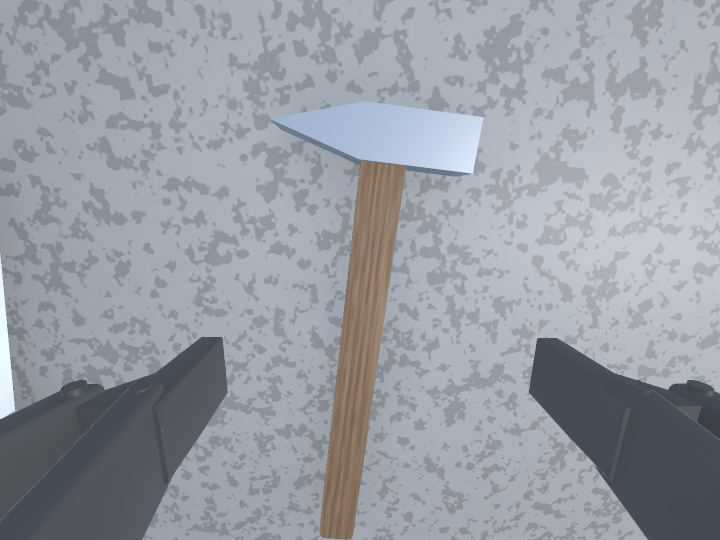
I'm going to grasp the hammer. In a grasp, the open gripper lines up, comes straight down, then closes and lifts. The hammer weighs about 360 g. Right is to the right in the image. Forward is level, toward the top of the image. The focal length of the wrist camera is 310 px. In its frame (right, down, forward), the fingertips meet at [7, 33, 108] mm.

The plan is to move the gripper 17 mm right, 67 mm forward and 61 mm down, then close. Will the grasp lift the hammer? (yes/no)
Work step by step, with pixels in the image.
Open fingertips: [297, 174] and [515, 177]
Their height above the table: 10 mm
Way in: clear.
The fingers overlap it by 13 mm from their tips.
Width at the pads: 54 mm
Once gripped, the pads press on it about 10° from head-on.
Weight: about 360 g
Center of mass: [386, 177], 8 mm horizontally from the middle of where it's gripped
The pads can hold that.
Answer: yes

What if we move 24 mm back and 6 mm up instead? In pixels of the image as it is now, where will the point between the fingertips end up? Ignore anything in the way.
[381, 439]

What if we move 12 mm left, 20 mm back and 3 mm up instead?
[346, 421]

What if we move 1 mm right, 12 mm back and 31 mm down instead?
[377, 354]

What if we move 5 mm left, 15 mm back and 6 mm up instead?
[367, 413]
